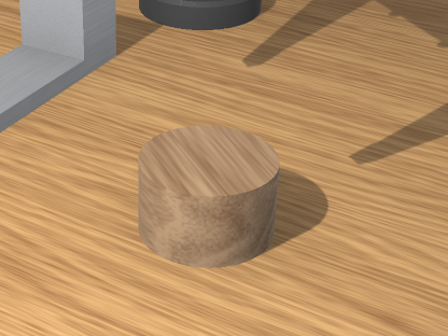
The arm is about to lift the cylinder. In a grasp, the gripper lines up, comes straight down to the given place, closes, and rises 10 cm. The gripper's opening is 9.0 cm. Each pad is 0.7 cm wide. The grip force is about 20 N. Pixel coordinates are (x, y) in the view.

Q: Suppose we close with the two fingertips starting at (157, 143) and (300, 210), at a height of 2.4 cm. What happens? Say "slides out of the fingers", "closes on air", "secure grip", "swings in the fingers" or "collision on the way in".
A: secure grip
